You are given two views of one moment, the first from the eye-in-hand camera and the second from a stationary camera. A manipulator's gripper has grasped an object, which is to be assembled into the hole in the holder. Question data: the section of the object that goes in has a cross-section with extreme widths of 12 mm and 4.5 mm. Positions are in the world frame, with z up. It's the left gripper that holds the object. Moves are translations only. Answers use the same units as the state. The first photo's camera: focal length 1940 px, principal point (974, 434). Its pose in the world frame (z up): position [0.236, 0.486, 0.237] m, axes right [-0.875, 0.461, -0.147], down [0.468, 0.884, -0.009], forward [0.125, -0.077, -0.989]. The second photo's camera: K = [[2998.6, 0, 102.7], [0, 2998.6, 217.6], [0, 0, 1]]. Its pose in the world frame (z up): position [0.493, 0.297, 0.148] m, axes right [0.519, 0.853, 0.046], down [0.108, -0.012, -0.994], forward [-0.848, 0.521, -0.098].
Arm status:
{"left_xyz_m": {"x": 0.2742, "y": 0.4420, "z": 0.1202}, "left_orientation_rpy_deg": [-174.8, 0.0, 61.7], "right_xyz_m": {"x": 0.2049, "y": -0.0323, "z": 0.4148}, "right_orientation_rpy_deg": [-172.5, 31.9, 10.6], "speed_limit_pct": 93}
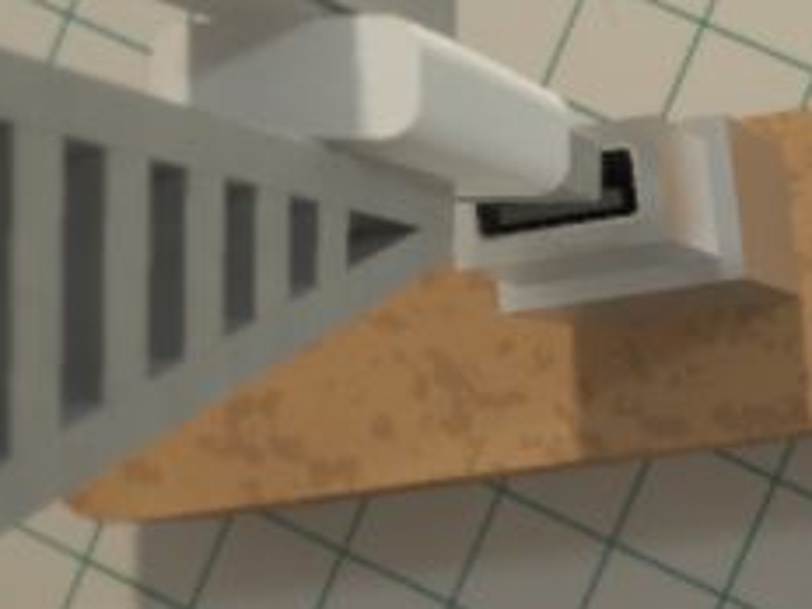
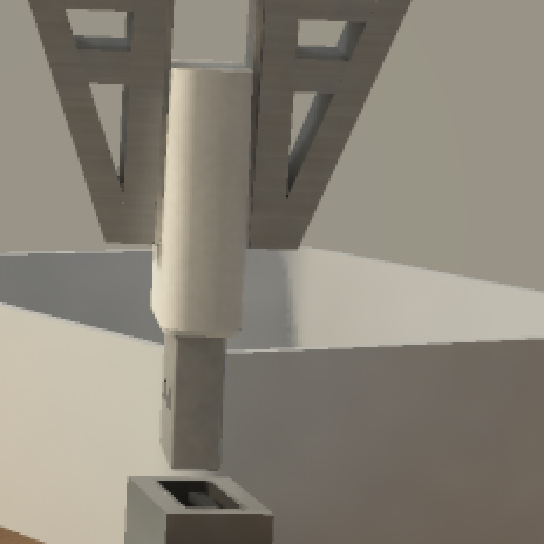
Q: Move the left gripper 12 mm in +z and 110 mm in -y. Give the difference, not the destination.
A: {"x": 0.0000, "y": -0.1100, "z": 0.0120}
